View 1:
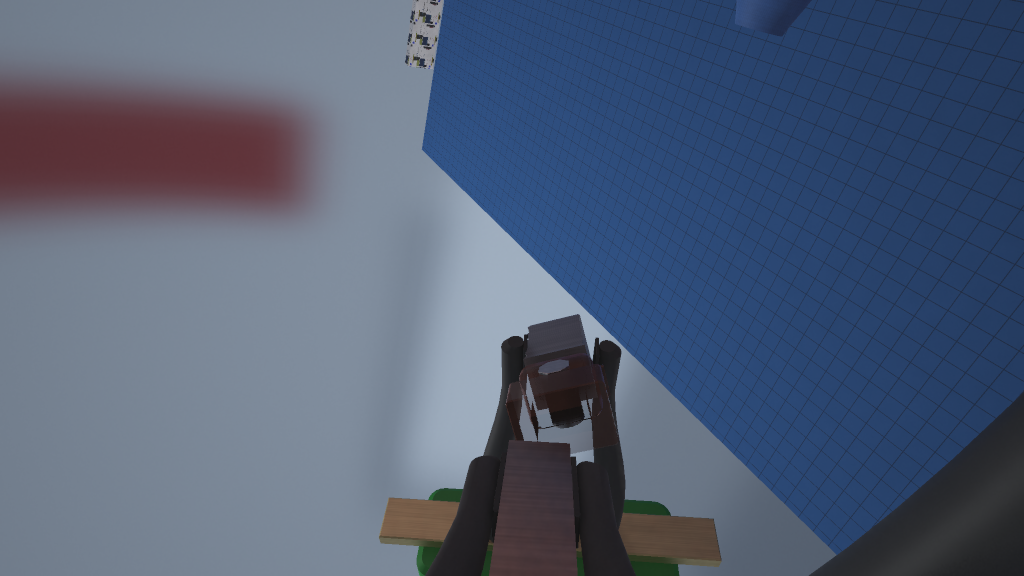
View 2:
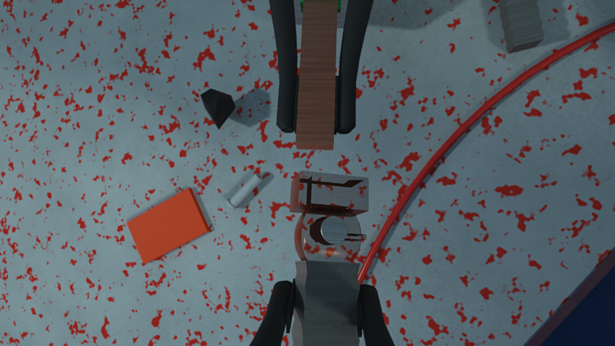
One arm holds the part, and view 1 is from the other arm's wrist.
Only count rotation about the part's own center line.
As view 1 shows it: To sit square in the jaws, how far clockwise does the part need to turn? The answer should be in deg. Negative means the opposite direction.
+17
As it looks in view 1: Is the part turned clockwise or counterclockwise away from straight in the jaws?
Counterclockwise
